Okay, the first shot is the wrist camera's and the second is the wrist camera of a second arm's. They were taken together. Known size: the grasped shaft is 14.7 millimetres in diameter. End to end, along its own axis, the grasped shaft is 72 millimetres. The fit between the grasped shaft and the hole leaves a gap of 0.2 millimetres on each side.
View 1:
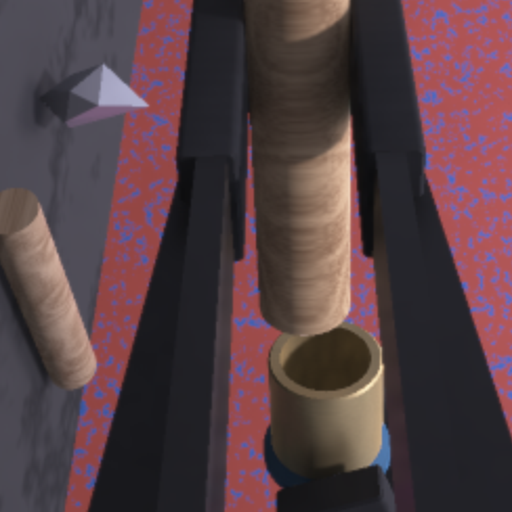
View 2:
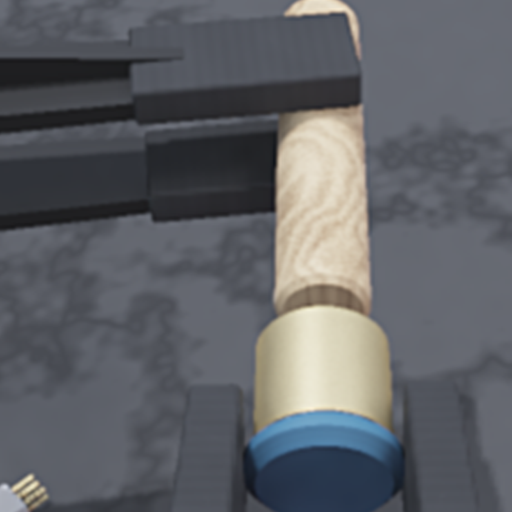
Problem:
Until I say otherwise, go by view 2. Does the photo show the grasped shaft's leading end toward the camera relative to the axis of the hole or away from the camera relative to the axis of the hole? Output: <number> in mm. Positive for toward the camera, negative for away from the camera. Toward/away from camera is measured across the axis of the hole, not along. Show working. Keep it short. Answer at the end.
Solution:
View 2: tip at (323, 311), hole at (322, 350)
View 1: tip at (304, 308), hole at (325, 357)
Let g be the gap along the axis, d the offset away from view 2's camera, and s the offset to the right in view 2
s ≈ 0.2 mm
In view 2 it looks 5.9 mm out along the axis: 0.76 g - 0.65 d = 5.9
In view 1 it looks -3.2 mm across the axis (right is positive): -1.0 d - 0.02 s = -3.2
Solving: g = 10.5 mm, d = 3.2 mm
So: -3.2
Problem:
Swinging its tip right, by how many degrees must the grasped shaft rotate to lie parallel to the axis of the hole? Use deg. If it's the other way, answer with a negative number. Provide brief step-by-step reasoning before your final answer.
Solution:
Tip at (323, 311)
30 mm back along its center line: (321, 179)
If it were straight, that would be at (321, 179)
The difference has a component of 0.0 px right
At about 5.99 px/mm, that's 0.0 / 5.99 = 0.0 mm
Its back end leans asin(0.0 / 30) = 0° that way
So: 0
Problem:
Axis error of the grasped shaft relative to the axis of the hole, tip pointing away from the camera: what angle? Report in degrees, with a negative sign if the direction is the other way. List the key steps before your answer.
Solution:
Tip at (323, 311)
30 mm back along its center line: (321, 179)
If it were straight, that would be at (321, 179)
The difference has a component of 0.0 px away from the camera
At about 4.58 px/mm, that's 0.0 / 4.58 = 0.0 mm
Its back end leans asin(0.0 / 30) = 0° that way
So: 0
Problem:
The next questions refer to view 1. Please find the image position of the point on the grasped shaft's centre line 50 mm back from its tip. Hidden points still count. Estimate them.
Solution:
(297, 38)
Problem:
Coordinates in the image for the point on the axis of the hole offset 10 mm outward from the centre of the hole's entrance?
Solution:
(324, 311)
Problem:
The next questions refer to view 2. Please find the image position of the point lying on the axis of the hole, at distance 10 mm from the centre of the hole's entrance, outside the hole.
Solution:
(321, 299)
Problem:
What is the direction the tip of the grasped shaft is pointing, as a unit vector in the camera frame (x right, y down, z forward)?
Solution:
[0.01, 0.80, -0.60]
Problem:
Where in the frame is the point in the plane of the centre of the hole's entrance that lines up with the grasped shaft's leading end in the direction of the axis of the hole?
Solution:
(323, 364)
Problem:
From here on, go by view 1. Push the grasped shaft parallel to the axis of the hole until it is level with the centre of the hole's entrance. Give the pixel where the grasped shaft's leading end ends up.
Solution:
(306, 357)
